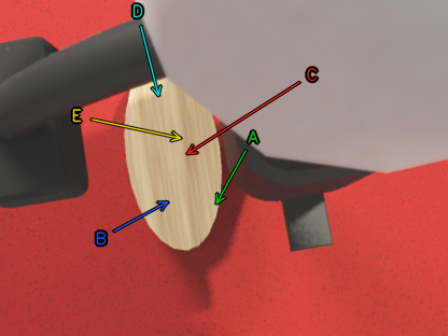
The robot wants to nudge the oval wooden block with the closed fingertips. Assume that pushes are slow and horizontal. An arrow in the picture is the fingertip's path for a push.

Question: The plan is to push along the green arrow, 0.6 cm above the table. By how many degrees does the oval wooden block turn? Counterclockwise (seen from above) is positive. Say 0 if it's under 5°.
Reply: -19

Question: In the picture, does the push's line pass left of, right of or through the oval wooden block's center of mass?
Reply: Right of it

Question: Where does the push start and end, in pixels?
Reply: From (245, 150) to (216, 203)
